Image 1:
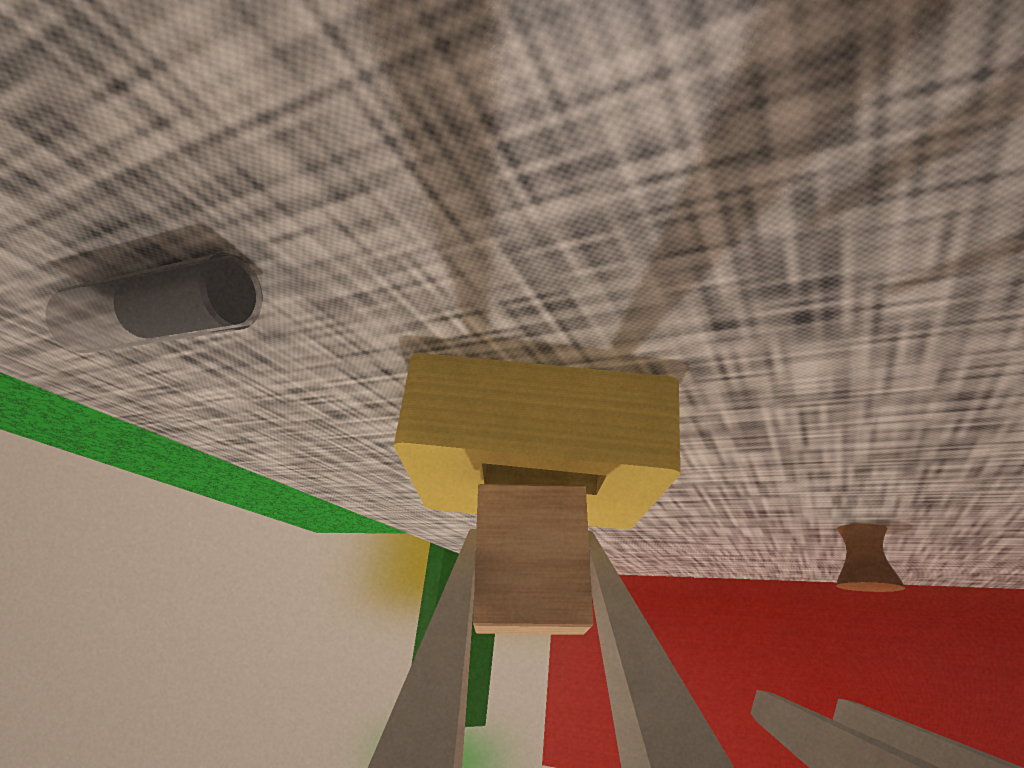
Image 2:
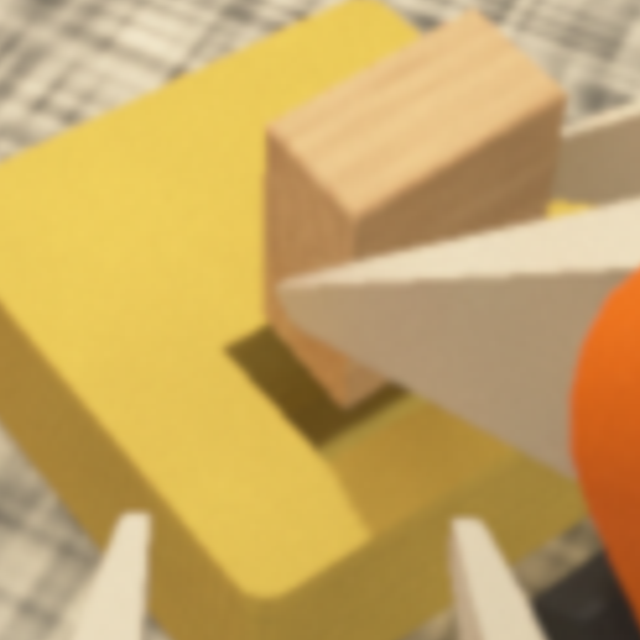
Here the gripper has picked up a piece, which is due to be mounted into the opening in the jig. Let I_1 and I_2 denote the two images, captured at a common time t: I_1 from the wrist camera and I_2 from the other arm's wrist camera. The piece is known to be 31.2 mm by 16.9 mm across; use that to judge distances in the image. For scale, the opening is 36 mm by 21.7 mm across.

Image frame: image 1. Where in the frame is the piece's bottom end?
[530, 493]

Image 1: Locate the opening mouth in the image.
[541, 479]

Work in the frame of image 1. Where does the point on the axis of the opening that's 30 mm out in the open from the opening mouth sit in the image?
[533, 582]

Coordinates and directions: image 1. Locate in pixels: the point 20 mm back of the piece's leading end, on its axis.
[531, 560]

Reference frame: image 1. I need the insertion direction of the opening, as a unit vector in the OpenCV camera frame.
[0.10, -0.90, 0.42]

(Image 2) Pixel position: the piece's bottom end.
[399, 303]

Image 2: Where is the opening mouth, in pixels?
[383, 340]

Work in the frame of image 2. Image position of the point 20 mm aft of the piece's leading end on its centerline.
[408, 207]

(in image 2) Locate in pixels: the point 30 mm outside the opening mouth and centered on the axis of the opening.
[402, 174]

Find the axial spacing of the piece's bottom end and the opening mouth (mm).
4.3

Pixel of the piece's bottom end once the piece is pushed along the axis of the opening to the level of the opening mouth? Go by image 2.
[397, 325]

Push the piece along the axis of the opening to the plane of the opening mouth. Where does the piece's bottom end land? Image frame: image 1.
[531, 479]

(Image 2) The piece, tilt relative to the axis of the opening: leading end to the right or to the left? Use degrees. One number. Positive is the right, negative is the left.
1

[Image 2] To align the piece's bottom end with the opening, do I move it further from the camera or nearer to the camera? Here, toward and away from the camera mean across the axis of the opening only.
Nearer

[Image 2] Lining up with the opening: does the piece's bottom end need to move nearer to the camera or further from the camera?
Nearer

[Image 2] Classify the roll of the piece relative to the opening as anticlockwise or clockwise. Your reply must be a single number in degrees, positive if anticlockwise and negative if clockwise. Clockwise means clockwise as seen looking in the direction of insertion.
0

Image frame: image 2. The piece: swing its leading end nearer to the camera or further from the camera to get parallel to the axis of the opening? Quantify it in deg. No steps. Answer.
7° nearer

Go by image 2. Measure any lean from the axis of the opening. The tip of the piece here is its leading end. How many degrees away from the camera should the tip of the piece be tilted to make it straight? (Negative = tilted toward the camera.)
-7°
